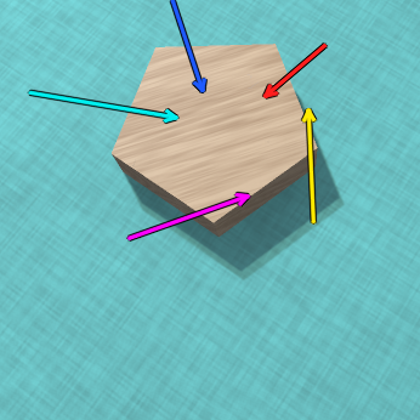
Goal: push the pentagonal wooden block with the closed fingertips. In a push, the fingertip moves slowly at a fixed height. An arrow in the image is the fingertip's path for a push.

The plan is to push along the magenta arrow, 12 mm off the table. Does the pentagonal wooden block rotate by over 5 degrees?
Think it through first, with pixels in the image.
The push goes from (129, 238) to (247, 196).
In the image, it goes mostly right.
The center of mass is at (217, 130).
The push's line passes below the center of mass.
Pushing right, below the center of mass, turns it counterclockwise.
Answer: Yes.
